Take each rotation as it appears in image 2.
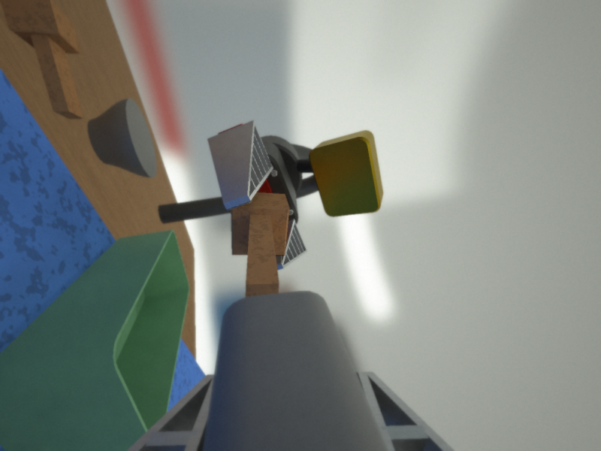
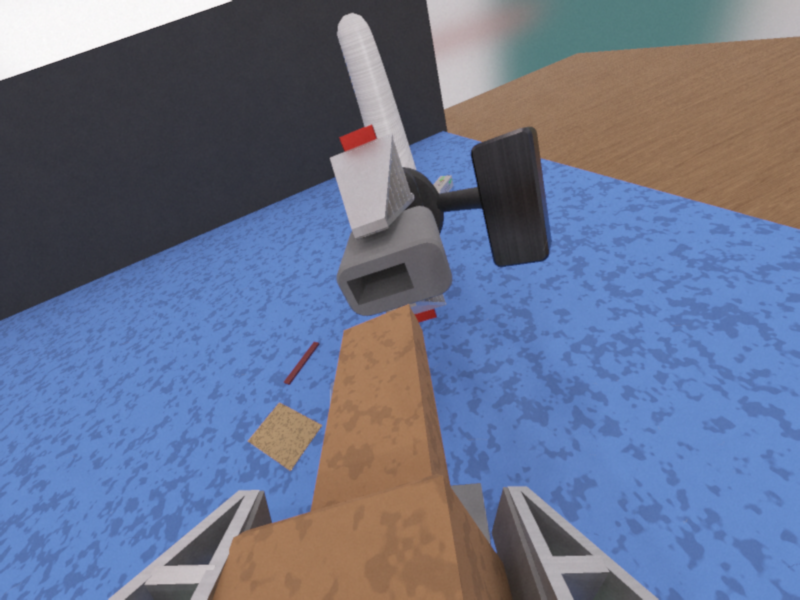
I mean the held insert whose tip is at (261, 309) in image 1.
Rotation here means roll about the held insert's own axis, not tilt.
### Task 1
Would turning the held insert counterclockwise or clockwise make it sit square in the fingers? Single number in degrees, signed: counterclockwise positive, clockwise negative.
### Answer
-26
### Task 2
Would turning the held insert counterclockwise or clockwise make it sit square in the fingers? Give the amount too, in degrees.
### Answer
clockwise, 26°
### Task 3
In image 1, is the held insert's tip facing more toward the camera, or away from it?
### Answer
toward
